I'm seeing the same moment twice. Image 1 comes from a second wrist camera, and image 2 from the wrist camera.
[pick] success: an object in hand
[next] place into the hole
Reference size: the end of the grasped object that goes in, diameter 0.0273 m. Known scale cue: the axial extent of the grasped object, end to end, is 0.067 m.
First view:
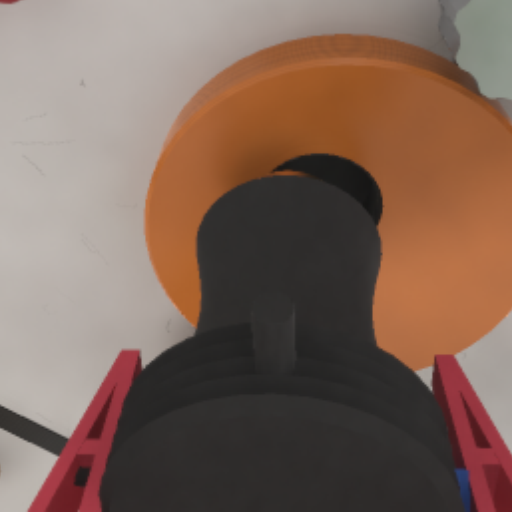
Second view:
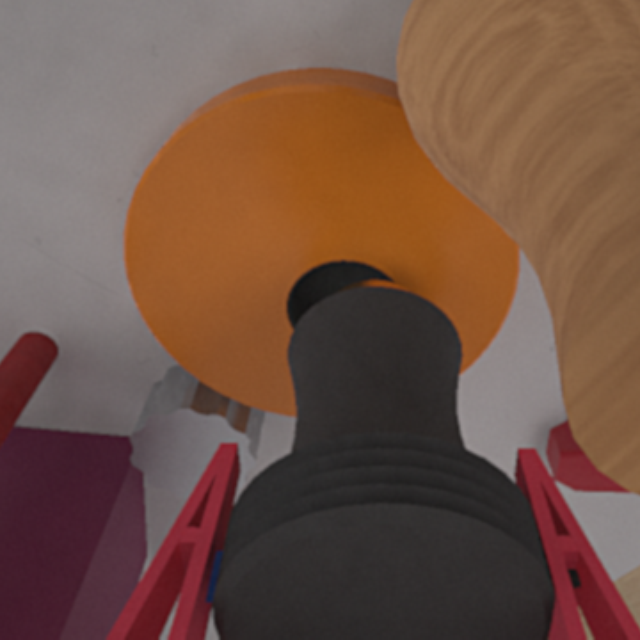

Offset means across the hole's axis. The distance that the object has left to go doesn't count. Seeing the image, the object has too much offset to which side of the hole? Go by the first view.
The left
